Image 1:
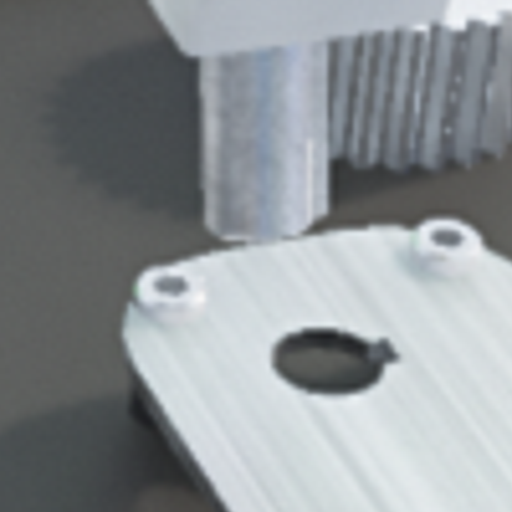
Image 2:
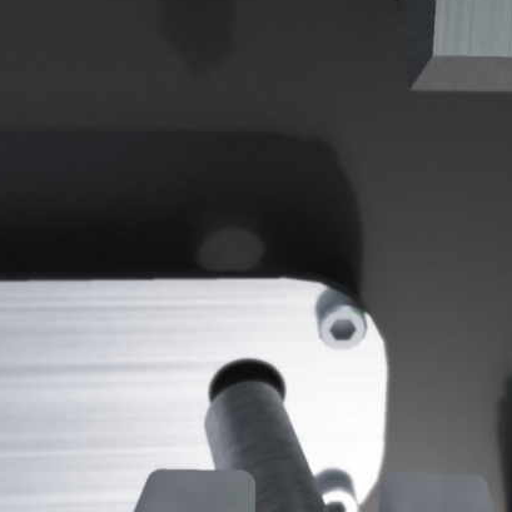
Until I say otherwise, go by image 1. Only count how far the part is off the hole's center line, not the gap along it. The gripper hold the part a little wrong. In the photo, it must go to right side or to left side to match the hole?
Right side
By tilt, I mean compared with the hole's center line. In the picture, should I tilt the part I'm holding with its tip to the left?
Yes
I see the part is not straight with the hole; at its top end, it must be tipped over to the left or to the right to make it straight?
It must be tipped to the right.
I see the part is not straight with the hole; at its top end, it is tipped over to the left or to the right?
It is tipped to the left.
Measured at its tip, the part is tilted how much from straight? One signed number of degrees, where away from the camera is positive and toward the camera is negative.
-12°
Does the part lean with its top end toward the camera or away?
away
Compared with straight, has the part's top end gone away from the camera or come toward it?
Away
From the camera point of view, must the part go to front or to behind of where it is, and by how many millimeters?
To behind, 3.4 mm
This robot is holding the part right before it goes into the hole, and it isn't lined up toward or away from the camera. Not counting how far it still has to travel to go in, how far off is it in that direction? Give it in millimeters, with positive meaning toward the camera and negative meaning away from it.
+3.4 mm
